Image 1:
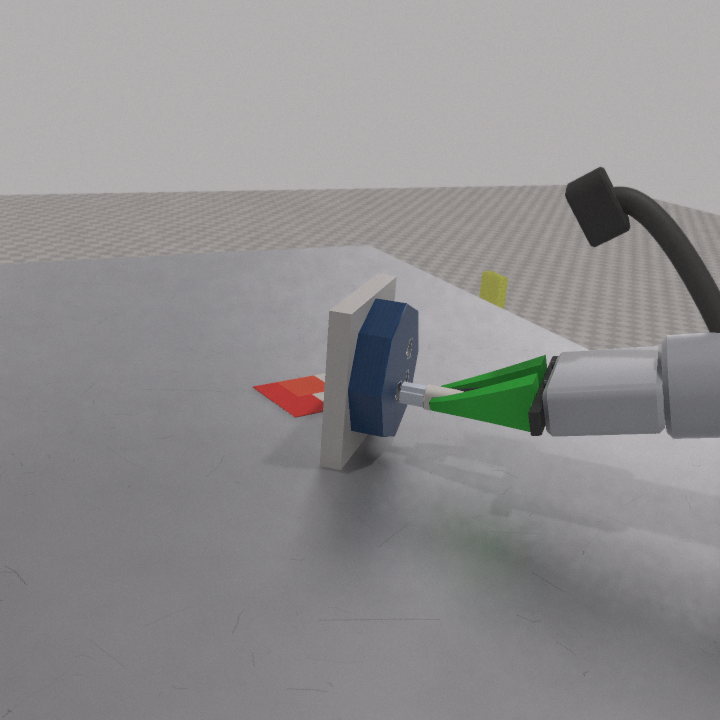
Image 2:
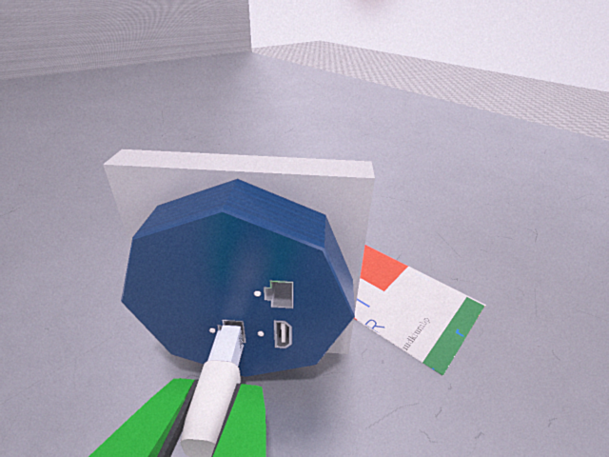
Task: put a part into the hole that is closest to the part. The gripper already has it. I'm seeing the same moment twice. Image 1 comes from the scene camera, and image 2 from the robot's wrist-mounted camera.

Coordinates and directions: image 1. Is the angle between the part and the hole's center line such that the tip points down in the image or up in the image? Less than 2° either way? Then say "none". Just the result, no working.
none
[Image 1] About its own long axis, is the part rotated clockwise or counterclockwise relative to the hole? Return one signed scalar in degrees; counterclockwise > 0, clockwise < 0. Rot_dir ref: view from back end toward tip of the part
0
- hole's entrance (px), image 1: (398, 391)
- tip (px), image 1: (401, 392)
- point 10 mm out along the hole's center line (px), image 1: (414, 394)
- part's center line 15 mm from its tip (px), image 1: (425, 396)
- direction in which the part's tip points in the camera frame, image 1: [-0.95, -0.18, 0.26]
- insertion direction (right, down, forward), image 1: [-0.95, -0.17, 0.26]
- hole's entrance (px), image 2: (234, 331)
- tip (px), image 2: (233, 335)
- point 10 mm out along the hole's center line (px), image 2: (227, 354)
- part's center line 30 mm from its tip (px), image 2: (210, 416)
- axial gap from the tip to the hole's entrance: 1.8 mm
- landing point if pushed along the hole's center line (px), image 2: (234, 331)
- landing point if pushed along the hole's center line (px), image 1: (398, 391)
